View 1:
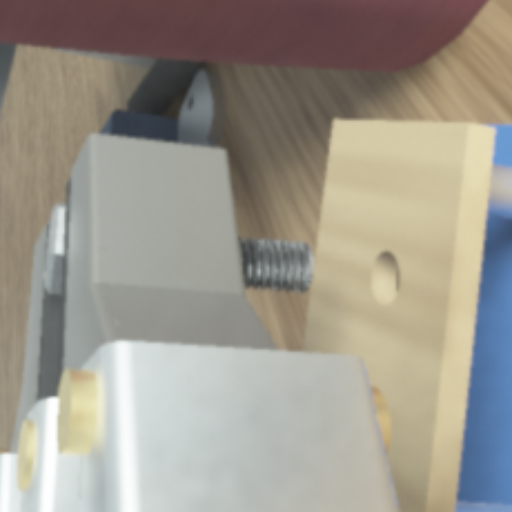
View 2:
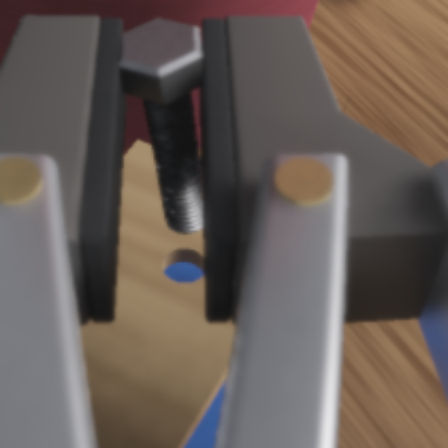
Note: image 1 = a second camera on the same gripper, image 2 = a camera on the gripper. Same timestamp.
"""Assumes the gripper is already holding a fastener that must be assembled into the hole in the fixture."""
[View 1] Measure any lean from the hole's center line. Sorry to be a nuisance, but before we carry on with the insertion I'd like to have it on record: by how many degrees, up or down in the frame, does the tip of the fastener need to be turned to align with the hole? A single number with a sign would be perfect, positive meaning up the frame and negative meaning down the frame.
-2.9°
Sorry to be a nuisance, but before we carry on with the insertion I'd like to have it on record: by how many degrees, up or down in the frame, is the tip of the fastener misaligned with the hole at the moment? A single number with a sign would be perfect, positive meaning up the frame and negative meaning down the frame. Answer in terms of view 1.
+2.9°
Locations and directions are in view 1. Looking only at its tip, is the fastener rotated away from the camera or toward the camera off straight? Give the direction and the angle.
Toward the camera, 8.4°
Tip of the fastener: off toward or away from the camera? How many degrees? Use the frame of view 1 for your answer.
Toward, 8.4°
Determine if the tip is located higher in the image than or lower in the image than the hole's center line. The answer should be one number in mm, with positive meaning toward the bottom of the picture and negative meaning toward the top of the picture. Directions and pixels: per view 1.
0
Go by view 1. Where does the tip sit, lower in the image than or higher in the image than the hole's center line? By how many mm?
0 mm
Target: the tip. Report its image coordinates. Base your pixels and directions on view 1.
(306, 267)
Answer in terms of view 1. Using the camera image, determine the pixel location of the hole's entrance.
(385, 277)
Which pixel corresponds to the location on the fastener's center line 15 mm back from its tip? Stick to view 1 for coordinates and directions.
(155, 255)
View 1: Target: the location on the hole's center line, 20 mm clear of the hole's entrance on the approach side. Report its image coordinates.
(199, 252)
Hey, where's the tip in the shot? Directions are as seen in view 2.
(186, 218)
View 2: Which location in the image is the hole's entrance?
(184, 265)
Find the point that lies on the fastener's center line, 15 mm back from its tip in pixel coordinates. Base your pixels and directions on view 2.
(171, 122)
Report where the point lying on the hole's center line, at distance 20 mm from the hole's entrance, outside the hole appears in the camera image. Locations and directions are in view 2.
(193, 148)
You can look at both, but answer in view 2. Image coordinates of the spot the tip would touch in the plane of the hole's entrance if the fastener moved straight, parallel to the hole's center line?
(183, 265)
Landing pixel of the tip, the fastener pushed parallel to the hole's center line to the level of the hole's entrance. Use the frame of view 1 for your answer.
(384, 278)
